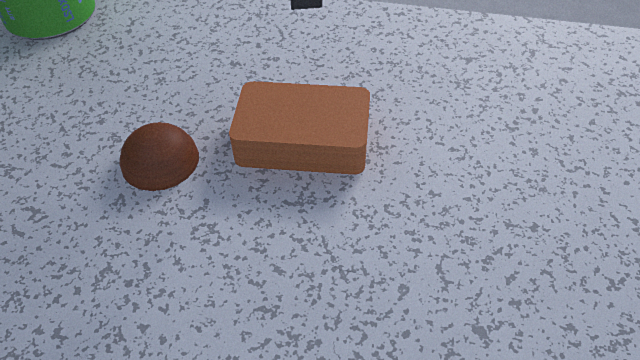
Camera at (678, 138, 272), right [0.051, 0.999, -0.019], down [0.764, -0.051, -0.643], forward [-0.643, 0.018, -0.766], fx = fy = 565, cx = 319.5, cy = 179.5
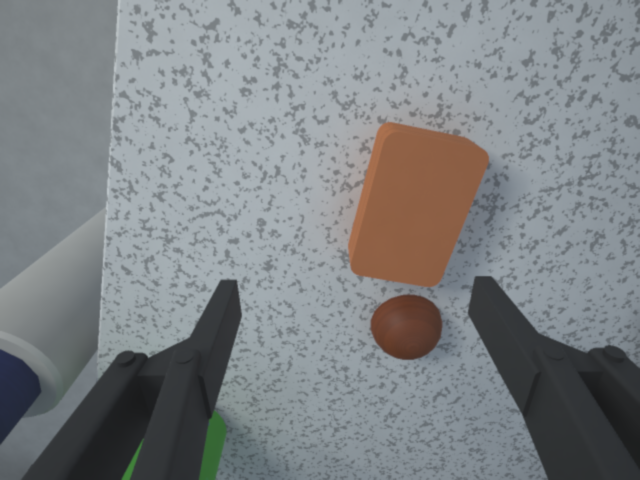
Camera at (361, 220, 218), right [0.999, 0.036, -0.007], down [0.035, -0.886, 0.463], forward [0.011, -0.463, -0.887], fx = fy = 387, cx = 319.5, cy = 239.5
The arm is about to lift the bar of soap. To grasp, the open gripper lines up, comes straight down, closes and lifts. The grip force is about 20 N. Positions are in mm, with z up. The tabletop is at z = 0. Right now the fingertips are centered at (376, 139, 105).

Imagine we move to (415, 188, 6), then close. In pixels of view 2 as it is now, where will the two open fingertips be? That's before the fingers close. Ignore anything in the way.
(345, 110) and (501, 107)

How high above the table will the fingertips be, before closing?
6 mm

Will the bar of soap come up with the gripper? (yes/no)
no

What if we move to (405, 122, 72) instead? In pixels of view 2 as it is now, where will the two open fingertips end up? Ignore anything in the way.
(321, 286) and (504, 284)

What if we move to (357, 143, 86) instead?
(200, 259) and (409, 256)

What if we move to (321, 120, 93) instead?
(114, 314) and (316, 312)

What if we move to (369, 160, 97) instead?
(222, 233) and (458, 230)

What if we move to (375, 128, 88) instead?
(249, 293) and (450, 291)

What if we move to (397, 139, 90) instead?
(300, 276) and (511, 273)

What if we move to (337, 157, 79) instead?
(152, 216) and (361, 213)
